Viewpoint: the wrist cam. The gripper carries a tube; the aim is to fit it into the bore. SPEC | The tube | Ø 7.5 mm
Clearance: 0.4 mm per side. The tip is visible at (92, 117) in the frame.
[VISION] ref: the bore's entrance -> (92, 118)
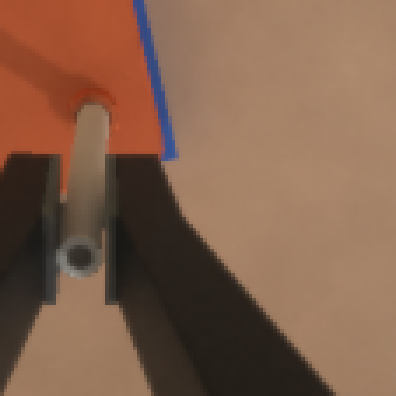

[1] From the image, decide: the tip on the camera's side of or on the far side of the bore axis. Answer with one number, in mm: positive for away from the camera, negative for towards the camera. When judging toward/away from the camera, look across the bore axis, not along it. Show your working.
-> Tip at (92, 117), bore at (92, 118)
Gap along the axis ≈ 1.2 mm
Pushed straight in, it lands at (92, 116)
Its miss has a component of 2.5 px towards the camera
Scale that way ≈ 3.94 px/mm
Offset = 2.5 / 3.94 = 0.6 mm
Answer: -0.6
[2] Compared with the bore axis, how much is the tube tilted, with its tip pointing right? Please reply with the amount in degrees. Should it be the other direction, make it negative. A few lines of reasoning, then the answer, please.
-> Tip at (92, 117)
50 mm back along its center line: (84, 200)
If it were straight, that would be at (91, 200)
The difference has a component of 6.3 px left
At about 5.49 px/mm, that's 6.3 / 5.49 = 1.1 mm
Its tail end leans asin(1.1 / 50) = 1° that way, so its tip points right
Answer: 1
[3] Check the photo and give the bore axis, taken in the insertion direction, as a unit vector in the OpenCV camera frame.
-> [0.00, -0.20, 0.98]
